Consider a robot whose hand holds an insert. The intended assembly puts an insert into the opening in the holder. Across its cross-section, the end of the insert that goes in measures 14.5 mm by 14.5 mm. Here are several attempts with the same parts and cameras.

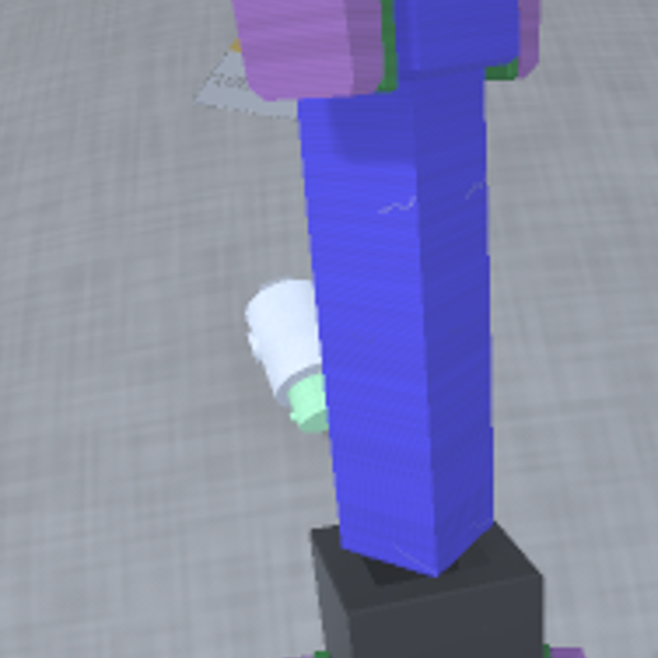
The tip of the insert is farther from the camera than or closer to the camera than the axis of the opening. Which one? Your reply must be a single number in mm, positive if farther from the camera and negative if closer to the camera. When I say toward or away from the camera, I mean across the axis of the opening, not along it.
-0.3

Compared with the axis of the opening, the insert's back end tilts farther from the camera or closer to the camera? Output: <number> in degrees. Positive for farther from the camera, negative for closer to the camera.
-6

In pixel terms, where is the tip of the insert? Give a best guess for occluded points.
(419, 540)

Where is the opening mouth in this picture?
(419, 549)

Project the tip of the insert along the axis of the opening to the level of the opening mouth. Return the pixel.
(420, 550)

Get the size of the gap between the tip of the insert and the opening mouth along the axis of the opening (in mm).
1.5 mm

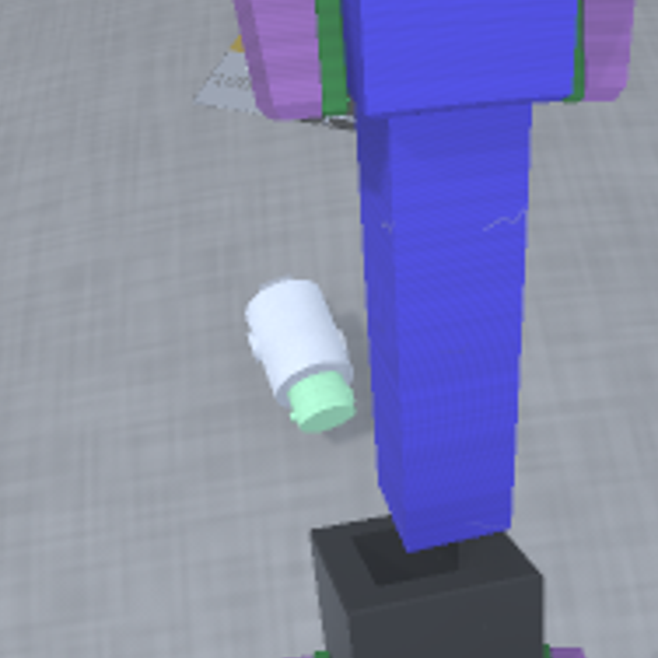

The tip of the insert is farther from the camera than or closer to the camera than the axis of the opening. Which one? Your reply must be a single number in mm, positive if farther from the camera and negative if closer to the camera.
6.8

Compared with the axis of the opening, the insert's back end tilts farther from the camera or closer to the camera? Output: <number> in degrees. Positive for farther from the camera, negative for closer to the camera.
-18

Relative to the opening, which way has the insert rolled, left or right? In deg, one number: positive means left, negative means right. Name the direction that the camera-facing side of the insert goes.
0

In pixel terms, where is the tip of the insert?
(443, 510)

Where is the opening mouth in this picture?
(419, 549)

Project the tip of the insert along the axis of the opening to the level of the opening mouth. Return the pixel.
(443, 525)

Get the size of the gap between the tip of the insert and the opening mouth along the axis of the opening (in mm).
2.4 mm

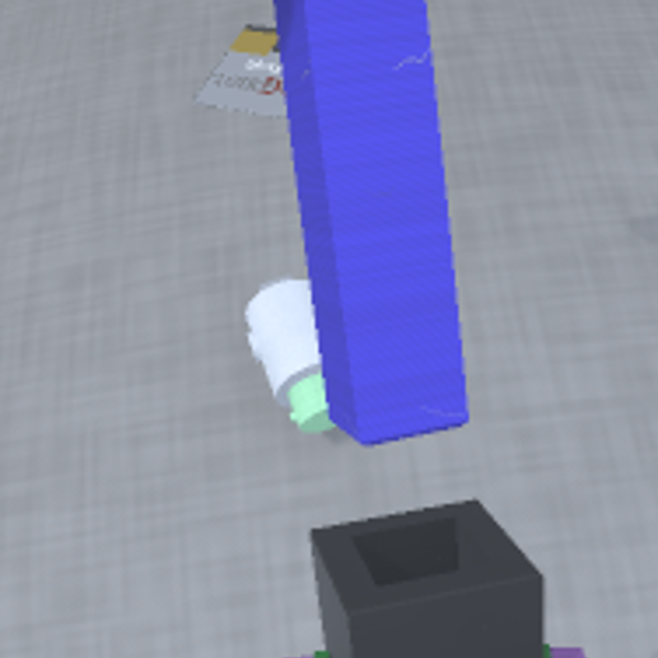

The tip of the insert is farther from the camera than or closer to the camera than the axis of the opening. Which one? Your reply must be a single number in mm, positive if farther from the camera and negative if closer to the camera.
5.7

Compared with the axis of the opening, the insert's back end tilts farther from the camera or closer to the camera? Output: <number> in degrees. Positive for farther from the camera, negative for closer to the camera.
4

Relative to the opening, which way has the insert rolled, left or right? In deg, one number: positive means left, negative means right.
-5

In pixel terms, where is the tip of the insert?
(397, 425)

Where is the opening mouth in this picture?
(419, 549)

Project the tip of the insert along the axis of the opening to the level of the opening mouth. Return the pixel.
(405, 531)

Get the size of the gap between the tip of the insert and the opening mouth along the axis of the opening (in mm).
15.6 mm

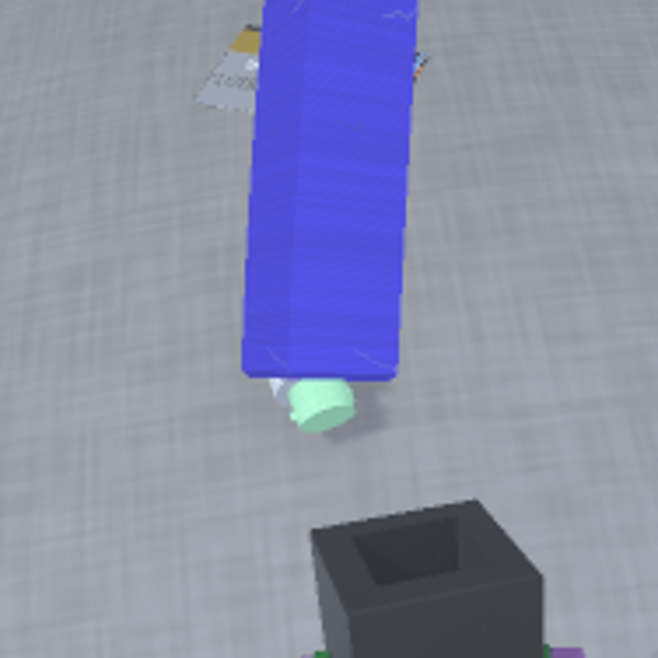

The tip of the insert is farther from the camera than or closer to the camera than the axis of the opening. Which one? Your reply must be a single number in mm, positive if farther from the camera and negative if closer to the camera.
1.5

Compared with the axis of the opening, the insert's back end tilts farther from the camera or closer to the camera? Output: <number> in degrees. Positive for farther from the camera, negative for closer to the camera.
16

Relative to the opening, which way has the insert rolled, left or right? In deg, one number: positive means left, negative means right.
-16

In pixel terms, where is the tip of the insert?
(316, 379)

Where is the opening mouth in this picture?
(419, 549)

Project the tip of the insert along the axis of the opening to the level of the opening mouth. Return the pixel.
(336, 552)

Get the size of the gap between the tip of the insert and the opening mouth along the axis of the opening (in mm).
24.3 mm

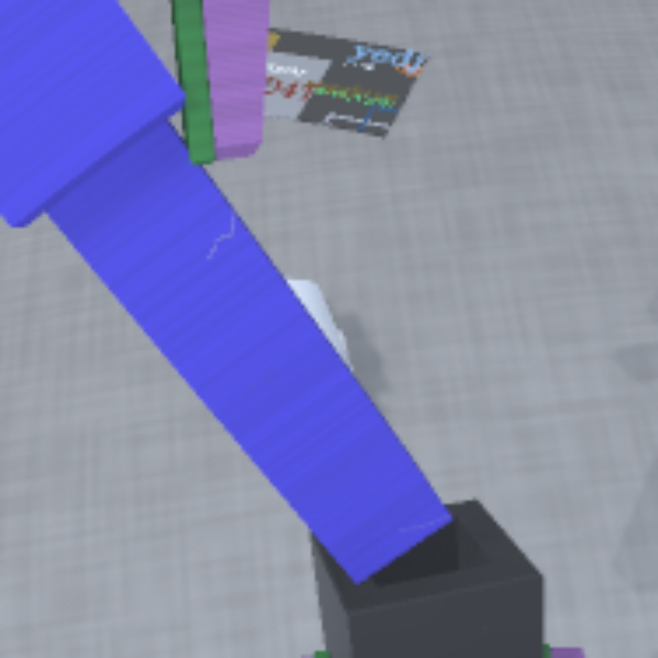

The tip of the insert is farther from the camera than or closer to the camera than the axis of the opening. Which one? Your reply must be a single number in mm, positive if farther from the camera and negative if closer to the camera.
-0.5

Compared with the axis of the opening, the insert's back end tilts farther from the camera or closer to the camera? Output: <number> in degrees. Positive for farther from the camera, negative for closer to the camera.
-15

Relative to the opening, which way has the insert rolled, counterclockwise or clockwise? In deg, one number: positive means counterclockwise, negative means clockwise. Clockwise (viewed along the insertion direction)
-1

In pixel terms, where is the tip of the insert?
(391, 526)

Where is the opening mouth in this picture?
(419, 549)

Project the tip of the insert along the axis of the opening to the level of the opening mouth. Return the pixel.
(393, 553)

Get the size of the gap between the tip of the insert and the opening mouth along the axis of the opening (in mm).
4.0 mm

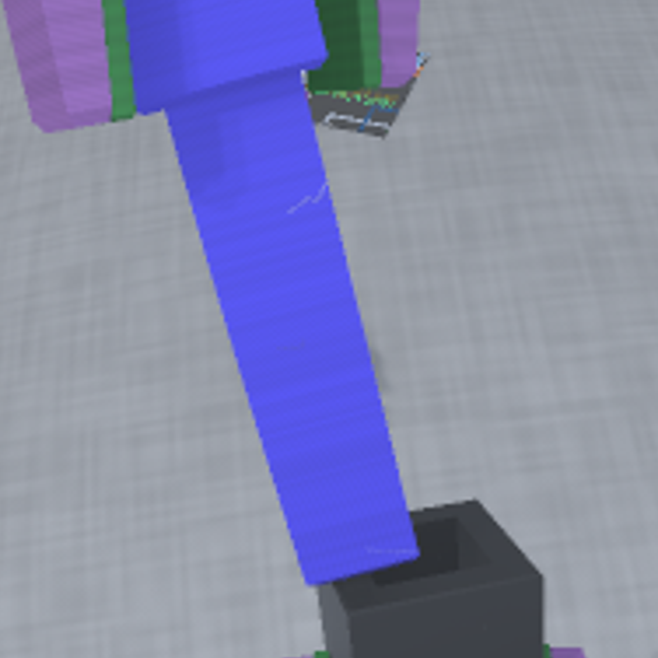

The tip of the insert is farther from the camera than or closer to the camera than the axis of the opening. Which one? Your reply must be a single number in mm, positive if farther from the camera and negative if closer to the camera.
-1.5

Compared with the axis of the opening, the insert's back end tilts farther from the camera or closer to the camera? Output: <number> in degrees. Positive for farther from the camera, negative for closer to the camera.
-2

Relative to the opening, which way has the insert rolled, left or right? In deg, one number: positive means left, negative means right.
8

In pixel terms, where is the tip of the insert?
(359, 550)

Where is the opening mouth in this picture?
(419, 549)

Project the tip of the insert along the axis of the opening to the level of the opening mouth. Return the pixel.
(360, 560)

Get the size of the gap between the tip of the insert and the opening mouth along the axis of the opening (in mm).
1.5 mm

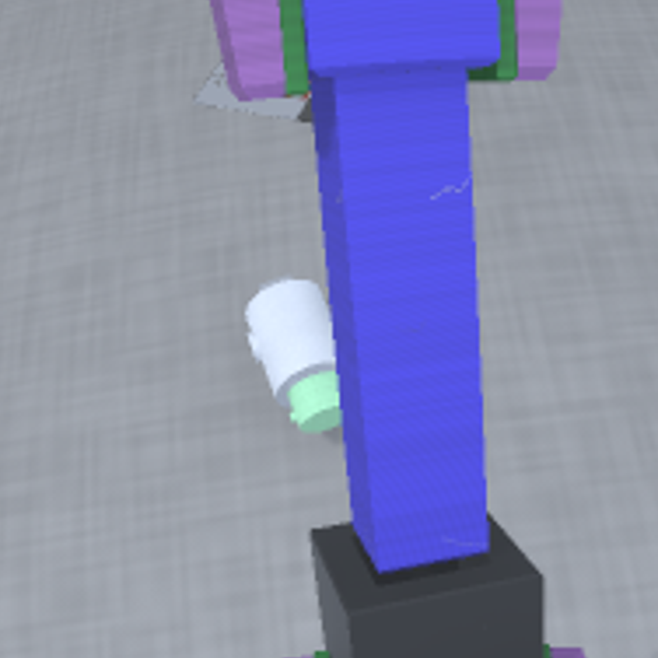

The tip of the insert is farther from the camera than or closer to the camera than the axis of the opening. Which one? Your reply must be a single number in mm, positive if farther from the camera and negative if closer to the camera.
0.0

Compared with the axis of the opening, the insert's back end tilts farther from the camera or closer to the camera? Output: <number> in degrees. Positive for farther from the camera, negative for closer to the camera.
0

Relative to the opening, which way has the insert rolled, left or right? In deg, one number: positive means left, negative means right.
0

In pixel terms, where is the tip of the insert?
(418, 542)

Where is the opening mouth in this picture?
(419, 549)

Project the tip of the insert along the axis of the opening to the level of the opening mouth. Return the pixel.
(419, 549)

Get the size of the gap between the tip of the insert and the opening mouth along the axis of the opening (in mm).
1.0 mm

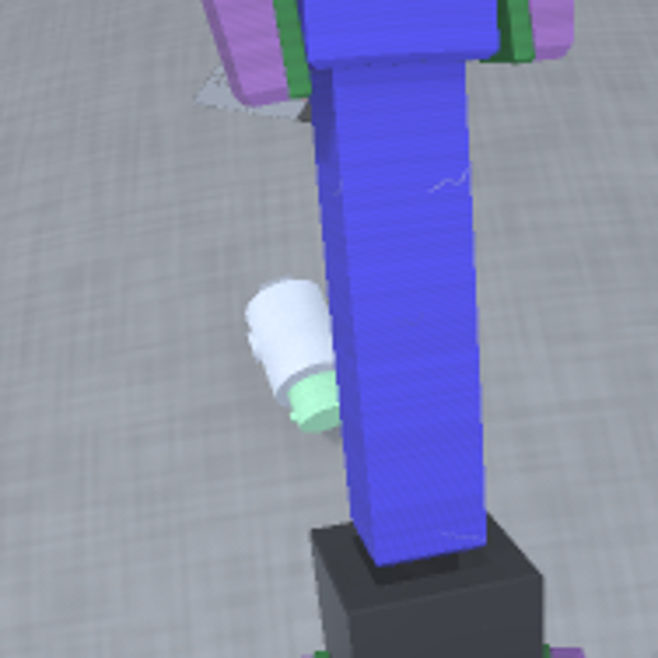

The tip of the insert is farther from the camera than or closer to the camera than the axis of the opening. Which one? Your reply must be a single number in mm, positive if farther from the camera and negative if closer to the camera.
0.1

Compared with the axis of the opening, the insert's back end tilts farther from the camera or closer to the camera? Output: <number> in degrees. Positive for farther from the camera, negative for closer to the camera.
0

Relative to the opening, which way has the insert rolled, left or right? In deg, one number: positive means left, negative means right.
0

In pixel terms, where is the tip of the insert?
(416, 536)

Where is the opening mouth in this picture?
(419, 549)

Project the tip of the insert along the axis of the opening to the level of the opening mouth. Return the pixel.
(417, 549)

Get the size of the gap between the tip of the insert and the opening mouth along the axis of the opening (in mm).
1.9 mm
